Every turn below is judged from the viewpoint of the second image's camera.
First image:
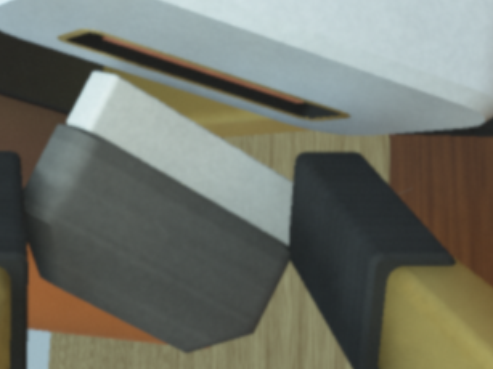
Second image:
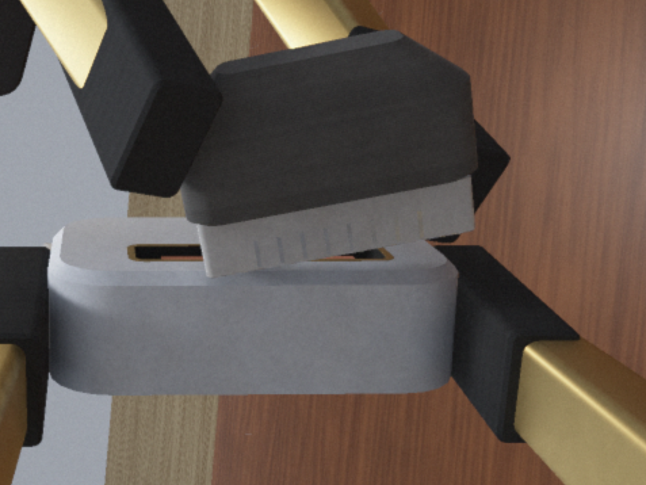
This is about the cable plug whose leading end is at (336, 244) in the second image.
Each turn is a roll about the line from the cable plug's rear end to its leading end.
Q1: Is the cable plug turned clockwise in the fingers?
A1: Yes
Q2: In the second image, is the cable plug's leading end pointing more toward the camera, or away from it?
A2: Away
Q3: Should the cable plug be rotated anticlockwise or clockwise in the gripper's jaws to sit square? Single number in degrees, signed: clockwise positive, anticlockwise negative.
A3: -23
